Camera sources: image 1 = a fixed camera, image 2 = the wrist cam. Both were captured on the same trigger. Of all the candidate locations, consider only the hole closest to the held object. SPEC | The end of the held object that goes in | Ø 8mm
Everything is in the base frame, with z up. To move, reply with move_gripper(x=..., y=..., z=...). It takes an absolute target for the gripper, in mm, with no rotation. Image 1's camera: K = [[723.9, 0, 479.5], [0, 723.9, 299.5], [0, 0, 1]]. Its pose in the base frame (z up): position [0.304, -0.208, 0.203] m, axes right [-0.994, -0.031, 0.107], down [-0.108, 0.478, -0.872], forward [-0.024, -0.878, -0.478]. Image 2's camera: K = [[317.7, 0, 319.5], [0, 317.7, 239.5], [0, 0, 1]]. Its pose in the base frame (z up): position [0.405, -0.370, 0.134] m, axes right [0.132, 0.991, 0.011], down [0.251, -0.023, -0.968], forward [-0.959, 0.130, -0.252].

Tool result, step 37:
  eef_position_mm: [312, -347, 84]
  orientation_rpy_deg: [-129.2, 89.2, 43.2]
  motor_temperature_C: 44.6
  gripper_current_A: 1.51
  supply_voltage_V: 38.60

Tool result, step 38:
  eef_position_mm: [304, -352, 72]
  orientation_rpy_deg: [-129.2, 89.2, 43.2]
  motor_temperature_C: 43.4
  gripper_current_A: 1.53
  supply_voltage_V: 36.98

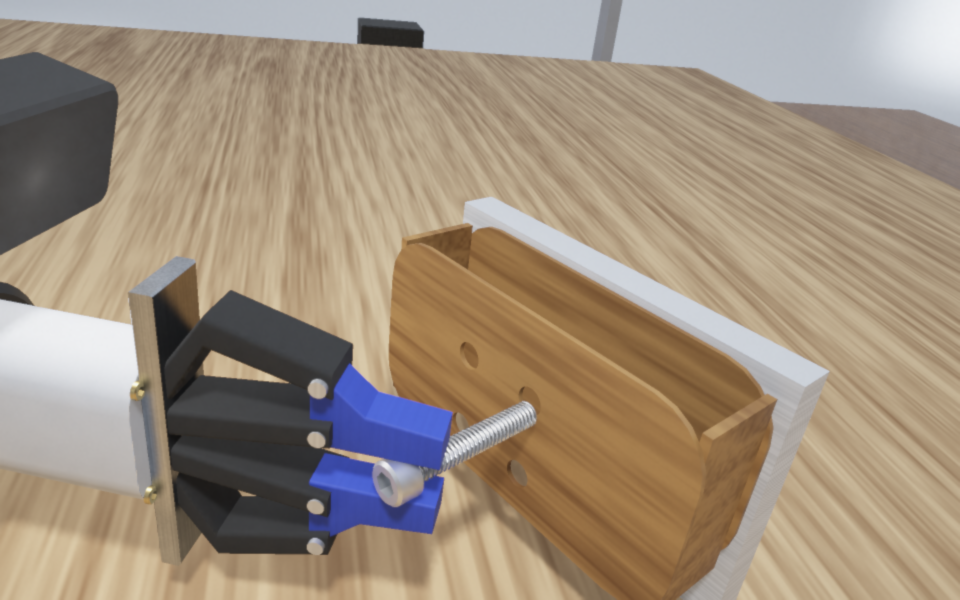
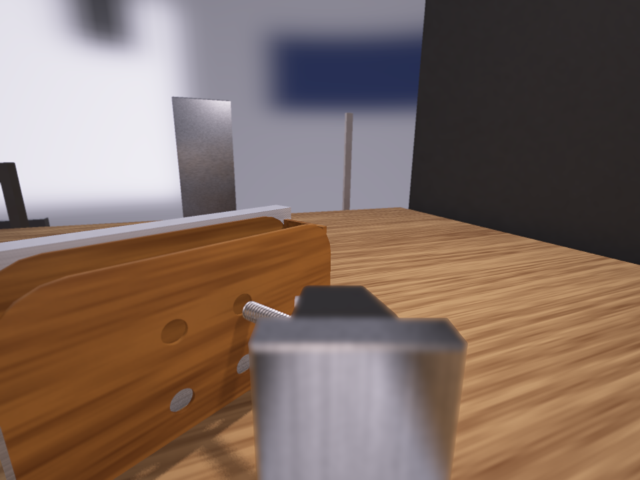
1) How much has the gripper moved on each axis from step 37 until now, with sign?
[-8, -5, -12]
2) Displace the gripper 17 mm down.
move_gripper(x=304, y=-352, z=55)
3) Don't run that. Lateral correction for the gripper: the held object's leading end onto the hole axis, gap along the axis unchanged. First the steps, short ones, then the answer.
Now at [304, -352, 72]
Move by [1, -1, 2]
x: 304 + 1 = 305
y: -352 - 1 = -353
z: 72 + 2 = 74
Final answer: move_gripper(x=305, y=-353, z=74)
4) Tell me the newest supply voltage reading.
36.98 V
